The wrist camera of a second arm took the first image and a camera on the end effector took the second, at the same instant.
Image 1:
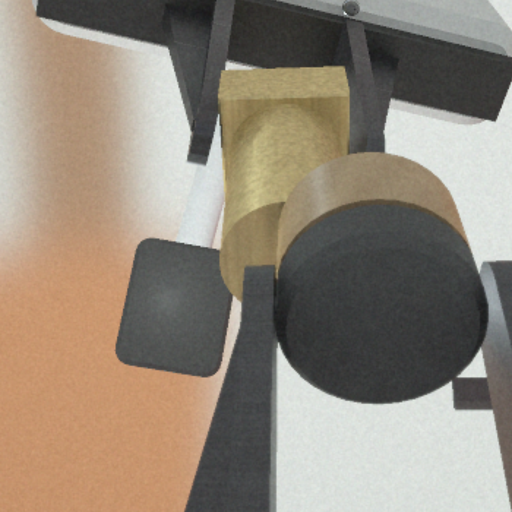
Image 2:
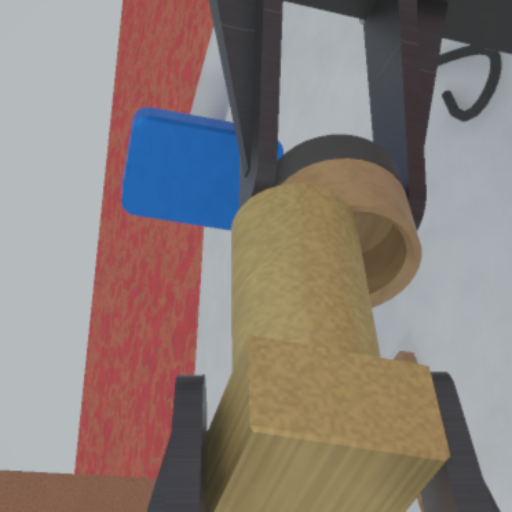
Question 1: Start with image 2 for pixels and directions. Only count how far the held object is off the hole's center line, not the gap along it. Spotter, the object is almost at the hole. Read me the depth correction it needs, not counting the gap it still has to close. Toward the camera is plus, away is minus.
-11.2 mm
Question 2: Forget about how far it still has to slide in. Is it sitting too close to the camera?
Yes
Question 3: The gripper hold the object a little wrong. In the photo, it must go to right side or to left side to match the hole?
Right side
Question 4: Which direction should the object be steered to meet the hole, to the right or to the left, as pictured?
It should be steered to the right.
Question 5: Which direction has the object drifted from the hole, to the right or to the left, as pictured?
It has drifted to the left.
